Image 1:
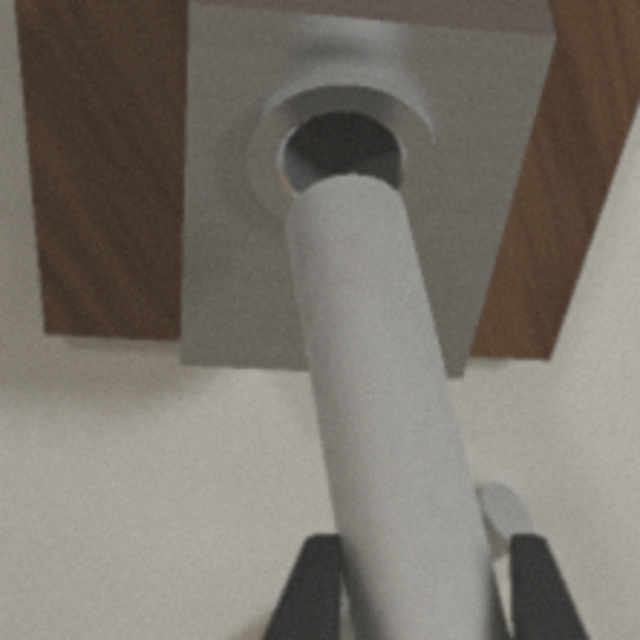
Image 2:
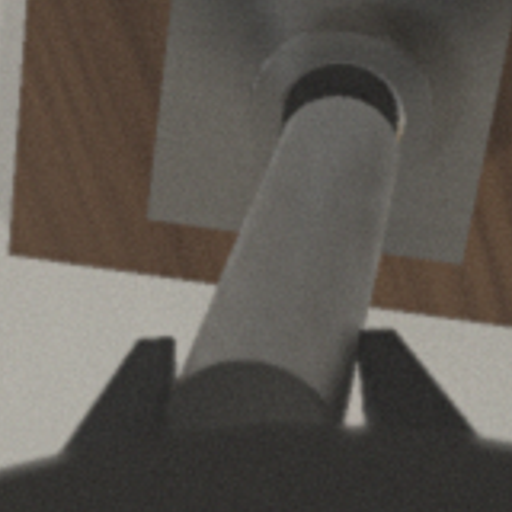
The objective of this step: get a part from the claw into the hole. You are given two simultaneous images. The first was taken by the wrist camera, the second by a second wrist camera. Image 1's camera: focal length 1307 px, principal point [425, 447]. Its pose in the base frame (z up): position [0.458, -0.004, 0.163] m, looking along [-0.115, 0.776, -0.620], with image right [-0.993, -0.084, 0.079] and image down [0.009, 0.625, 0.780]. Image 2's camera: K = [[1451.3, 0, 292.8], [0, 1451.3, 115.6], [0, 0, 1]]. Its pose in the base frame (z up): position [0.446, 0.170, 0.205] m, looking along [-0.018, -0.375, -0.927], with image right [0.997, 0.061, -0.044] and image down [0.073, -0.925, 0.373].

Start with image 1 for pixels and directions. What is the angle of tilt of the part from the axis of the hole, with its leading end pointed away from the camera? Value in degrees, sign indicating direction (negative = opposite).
-1.8
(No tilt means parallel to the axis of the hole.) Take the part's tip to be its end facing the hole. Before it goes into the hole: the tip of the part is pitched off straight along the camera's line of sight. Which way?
Toward the lens
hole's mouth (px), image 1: [342, 164]
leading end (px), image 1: [345, 221]
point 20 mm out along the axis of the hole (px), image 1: [349, 276]
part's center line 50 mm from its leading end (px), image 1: [419, 576]
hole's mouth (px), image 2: [340, 120]
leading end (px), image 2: [339, 153]
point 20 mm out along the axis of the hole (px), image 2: [338, 186]
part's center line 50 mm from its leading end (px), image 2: [274, 360]
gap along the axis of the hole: 10.6 mm
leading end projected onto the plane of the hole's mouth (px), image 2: [340, 120]
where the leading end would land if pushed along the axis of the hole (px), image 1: [342, 164]
